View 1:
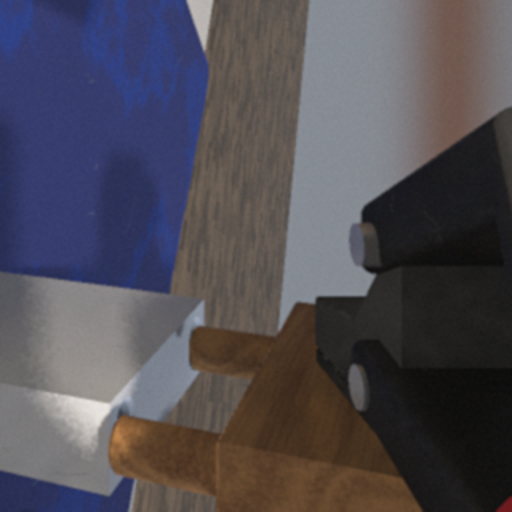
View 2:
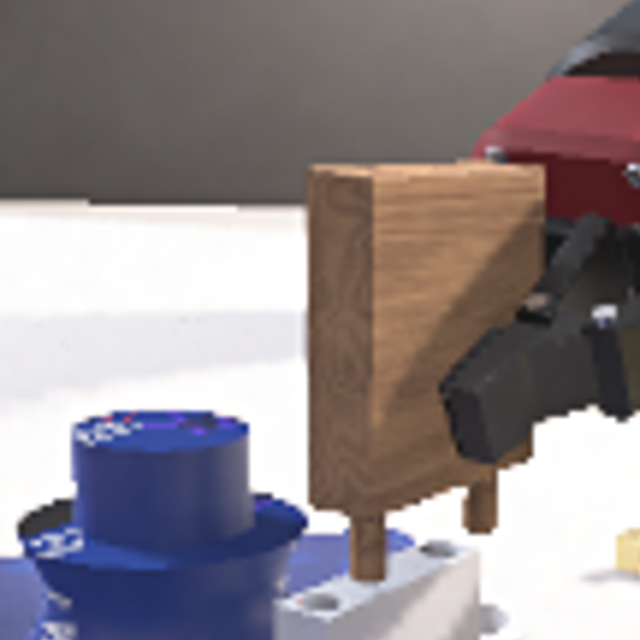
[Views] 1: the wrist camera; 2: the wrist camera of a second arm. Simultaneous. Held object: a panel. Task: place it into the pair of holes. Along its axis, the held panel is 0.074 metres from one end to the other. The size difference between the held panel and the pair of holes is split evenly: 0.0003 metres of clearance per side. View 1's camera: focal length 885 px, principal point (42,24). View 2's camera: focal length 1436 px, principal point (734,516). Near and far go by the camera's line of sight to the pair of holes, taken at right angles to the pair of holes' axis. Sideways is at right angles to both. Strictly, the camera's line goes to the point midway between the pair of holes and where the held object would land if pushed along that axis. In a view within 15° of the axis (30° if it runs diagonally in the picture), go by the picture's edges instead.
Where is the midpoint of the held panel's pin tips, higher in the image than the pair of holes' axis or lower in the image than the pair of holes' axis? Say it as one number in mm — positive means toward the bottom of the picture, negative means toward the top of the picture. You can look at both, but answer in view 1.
1.1
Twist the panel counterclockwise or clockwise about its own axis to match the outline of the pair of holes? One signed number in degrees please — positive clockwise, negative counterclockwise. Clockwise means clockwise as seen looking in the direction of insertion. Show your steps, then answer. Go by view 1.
Across its tip, its midline runs from (159,365) to (159,412)
Matched to the pair of holes, that would run from (159,365) to (159,412)
So it's rolled about 0°
So: 0
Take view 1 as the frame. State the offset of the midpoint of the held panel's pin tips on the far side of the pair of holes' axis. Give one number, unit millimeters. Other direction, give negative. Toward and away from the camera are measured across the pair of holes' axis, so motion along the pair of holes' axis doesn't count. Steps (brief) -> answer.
View 1: tip at (159,389), pair of holes at (164,381)
View 2: tip at (427,553), pair of holes at (385,574)
Let g be the gap along the axis, d the offset away from view 1's camera, and s the offset downward in view 1
s ≈ 1.1 mm
In view 1 it looks -0.5 mm out along the axis: 0.96 g + 0.27 d = -0.5
In view 2 it looks 7.9 mm across the axis (right is positive): -0.87 d - 0.5 s = 7.9
Solving: g = 2.2 mm, d = -9.7 mm
So: -9.7
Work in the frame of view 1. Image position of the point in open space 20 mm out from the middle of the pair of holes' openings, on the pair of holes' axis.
(298,405)
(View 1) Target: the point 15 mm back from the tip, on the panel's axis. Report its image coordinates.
(266,408)
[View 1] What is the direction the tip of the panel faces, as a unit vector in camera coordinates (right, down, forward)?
[-0.91, 0.00, 0.42]
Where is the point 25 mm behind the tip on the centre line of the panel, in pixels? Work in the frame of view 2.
(430,431)
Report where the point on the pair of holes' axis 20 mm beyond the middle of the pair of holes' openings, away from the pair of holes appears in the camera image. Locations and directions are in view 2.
(386,475)
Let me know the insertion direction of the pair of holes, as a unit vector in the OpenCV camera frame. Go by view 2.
[-0.08, 0.95, 0.30]
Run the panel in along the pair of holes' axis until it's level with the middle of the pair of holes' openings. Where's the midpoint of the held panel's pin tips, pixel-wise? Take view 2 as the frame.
(427,564)
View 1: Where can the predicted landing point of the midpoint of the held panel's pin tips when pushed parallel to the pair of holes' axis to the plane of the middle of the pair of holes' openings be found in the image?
(144,386)
